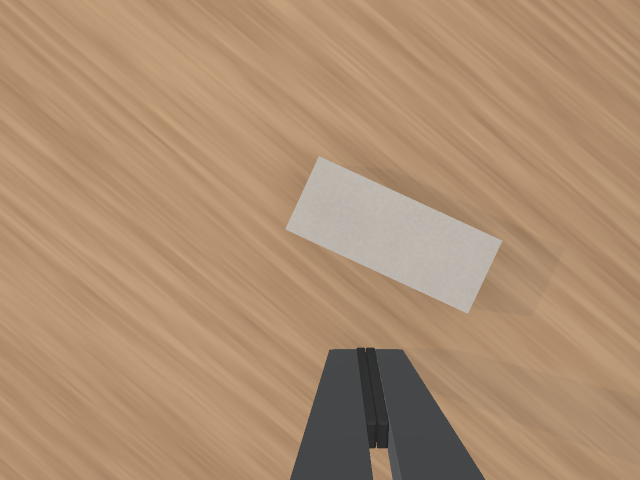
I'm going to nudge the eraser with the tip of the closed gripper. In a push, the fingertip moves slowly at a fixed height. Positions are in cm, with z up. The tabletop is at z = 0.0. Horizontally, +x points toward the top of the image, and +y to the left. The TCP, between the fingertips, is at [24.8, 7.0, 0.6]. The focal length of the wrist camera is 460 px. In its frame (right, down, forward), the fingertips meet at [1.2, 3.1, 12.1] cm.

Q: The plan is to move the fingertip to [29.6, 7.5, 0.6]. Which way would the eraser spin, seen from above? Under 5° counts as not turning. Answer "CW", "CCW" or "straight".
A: CW
